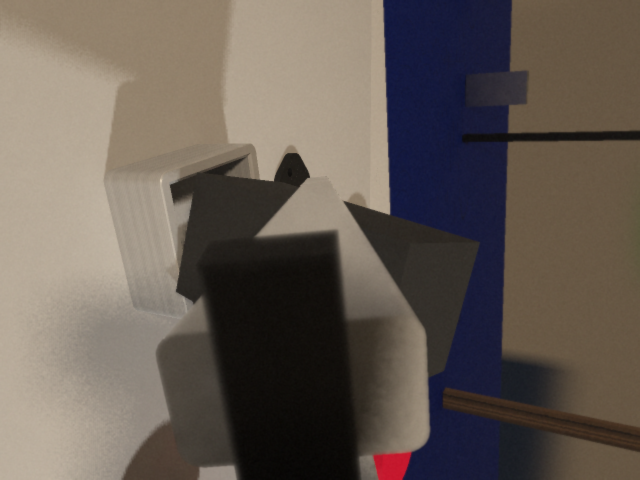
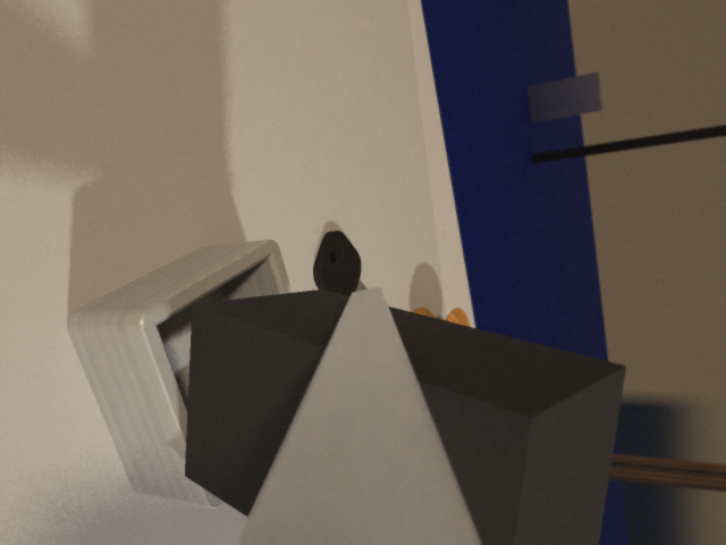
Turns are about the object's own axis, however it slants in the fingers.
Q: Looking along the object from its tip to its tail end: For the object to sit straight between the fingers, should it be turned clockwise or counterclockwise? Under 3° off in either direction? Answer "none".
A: clockwise
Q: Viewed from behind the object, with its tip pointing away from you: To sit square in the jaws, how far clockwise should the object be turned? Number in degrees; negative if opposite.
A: -19
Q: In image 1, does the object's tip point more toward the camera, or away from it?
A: away
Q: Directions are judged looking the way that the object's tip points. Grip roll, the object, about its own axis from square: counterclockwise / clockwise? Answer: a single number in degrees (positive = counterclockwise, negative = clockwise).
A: -19
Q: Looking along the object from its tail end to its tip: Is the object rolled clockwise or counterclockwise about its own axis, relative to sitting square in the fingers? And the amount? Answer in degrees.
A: clockwise, 19°
